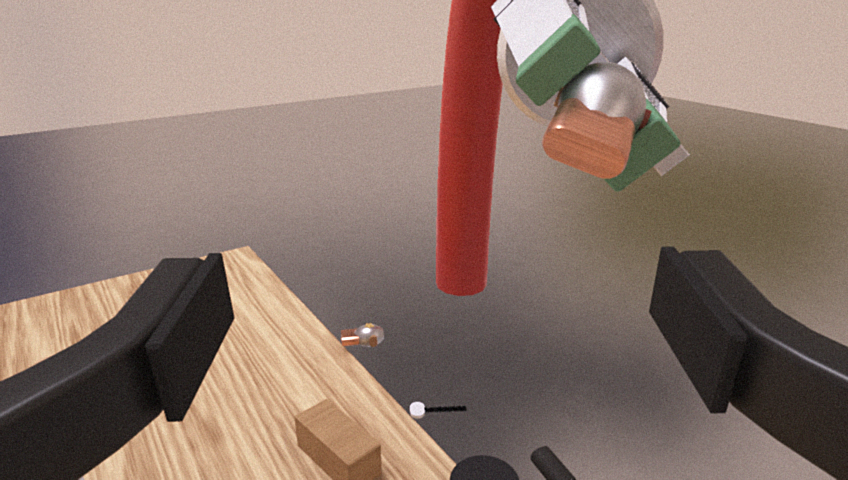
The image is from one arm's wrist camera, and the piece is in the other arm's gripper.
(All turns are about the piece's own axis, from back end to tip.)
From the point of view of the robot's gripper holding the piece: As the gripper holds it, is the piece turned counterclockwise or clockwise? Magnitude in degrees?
29° clockwise
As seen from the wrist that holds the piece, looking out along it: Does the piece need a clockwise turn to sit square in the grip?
no
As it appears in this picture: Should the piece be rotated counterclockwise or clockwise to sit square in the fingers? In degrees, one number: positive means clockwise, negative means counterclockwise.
29
